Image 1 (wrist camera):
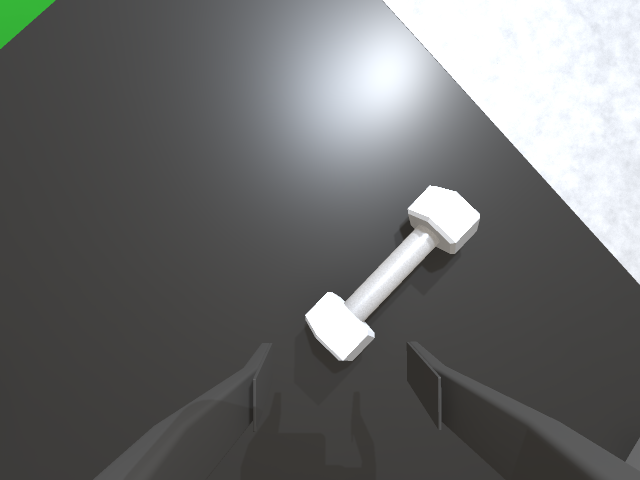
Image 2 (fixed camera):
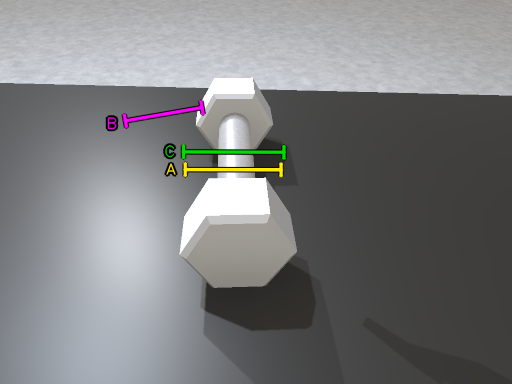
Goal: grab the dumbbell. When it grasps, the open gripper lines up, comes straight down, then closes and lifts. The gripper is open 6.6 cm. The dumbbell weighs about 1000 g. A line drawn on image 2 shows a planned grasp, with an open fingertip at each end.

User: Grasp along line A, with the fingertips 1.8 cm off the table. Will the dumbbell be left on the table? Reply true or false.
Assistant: false
